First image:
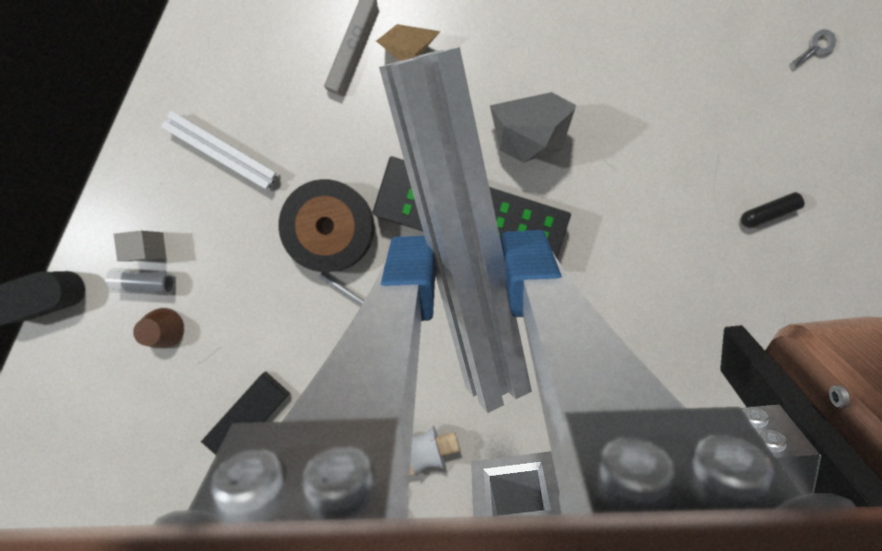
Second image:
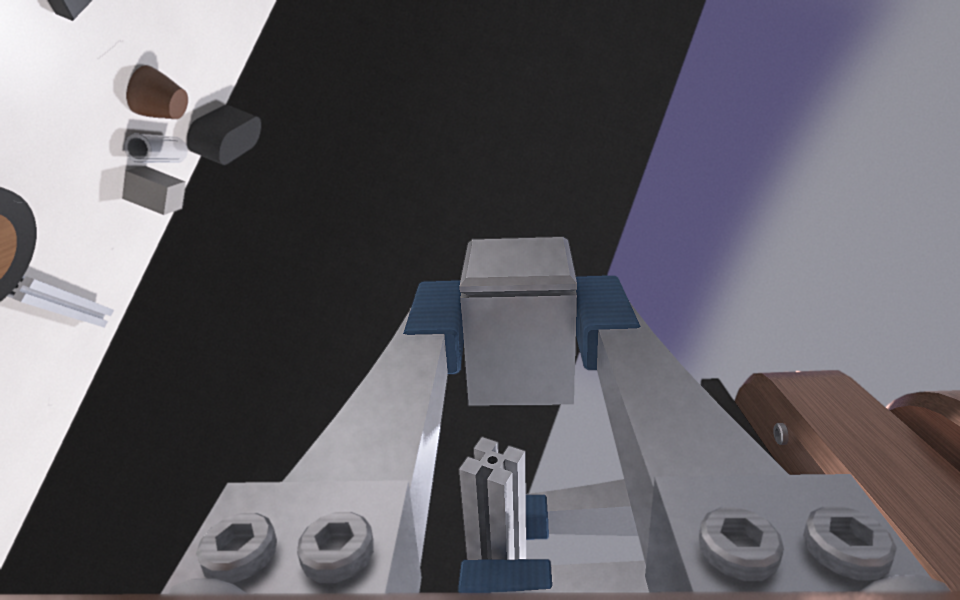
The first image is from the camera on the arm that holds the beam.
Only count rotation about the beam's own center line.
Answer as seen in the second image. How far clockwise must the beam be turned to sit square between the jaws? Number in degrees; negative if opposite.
-24
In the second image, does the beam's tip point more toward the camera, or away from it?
toward
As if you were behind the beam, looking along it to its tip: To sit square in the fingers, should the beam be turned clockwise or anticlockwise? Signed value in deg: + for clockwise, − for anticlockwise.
24
